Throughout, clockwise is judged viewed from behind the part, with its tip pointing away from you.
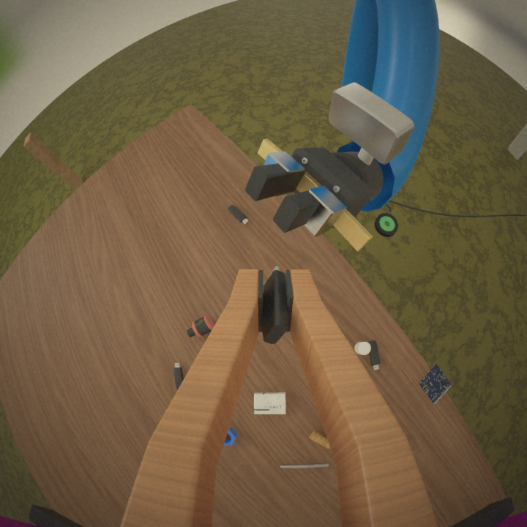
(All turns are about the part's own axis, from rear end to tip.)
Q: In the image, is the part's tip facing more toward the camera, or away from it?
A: away
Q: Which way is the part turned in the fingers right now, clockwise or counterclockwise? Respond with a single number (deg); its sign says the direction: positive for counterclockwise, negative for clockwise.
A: -27
